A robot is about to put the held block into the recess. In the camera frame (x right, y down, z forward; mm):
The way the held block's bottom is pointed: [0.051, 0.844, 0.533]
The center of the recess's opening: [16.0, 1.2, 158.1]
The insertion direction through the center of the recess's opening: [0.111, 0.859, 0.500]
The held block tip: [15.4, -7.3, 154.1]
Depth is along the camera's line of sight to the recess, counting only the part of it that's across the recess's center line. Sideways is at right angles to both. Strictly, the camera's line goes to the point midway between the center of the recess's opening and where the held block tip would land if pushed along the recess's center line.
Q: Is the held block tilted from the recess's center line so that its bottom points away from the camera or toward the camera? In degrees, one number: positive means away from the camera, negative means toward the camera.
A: 2

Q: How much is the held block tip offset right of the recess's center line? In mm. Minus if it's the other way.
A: 0

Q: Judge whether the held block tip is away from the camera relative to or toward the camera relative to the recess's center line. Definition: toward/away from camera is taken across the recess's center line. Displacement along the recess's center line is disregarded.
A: away

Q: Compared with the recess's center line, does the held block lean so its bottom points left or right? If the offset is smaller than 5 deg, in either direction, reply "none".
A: none
